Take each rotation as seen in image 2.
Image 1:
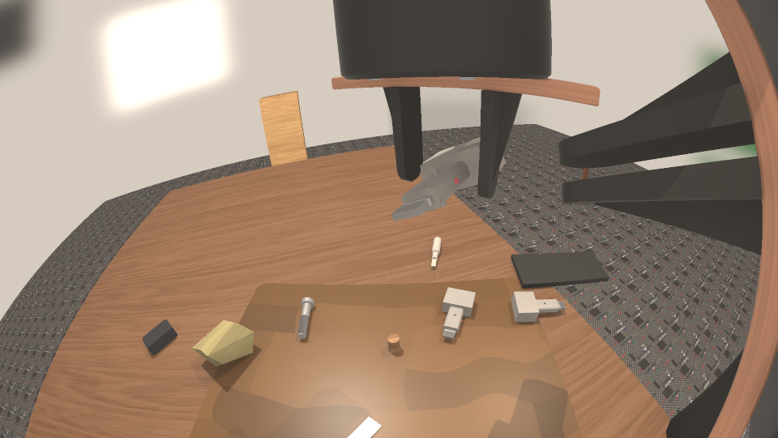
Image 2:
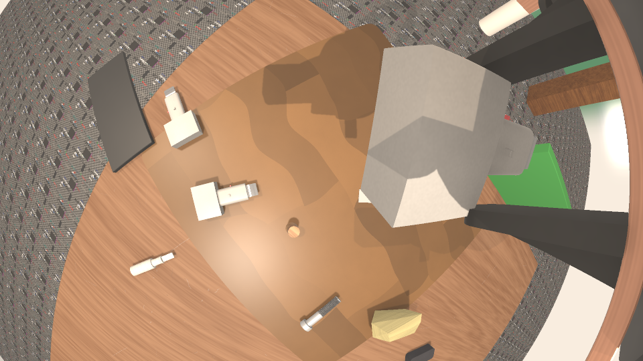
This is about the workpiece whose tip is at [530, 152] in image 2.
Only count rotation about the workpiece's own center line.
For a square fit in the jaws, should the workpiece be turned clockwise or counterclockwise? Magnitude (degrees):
counterclockwise, 26°
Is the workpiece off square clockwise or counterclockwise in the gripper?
clockwise
